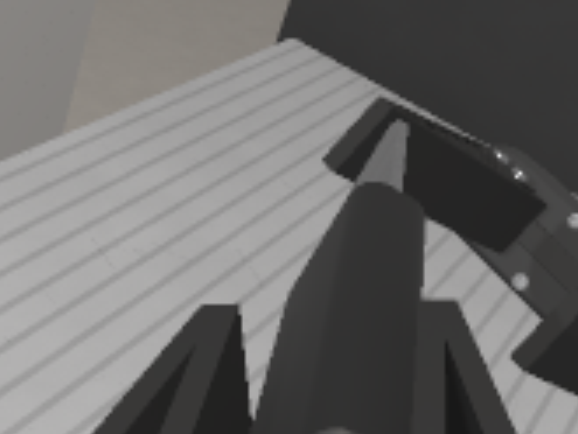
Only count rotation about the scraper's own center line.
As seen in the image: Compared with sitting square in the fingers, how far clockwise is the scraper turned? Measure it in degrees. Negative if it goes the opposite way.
32
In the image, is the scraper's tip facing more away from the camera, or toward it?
Away
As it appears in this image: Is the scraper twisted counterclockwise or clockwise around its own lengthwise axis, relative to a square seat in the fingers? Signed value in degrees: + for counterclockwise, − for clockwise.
-32
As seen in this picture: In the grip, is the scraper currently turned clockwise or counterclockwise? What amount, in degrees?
Clockwise, 32°
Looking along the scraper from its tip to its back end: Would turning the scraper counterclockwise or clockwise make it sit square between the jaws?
Clockwise
